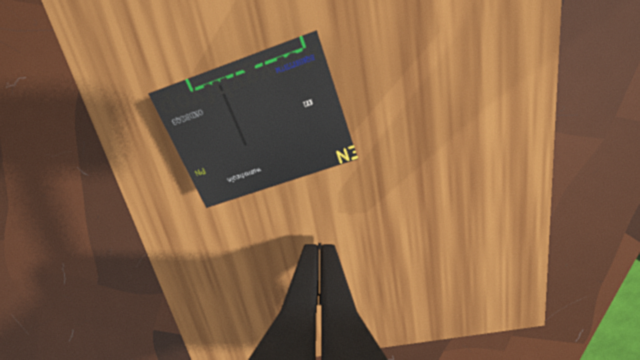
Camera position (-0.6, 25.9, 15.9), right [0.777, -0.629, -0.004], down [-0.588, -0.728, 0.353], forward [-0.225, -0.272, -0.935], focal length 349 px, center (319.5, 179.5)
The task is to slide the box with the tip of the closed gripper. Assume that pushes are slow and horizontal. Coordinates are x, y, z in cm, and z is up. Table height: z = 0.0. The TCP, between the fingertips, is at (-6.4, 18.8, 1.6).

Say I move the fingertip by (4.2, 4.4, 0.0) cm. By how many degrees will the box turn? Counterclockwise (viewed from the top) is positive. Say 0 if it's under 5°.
27

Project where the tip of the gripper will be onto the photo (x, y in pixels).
(330, 127)

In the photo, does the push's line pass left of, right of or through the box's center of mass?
Right of it
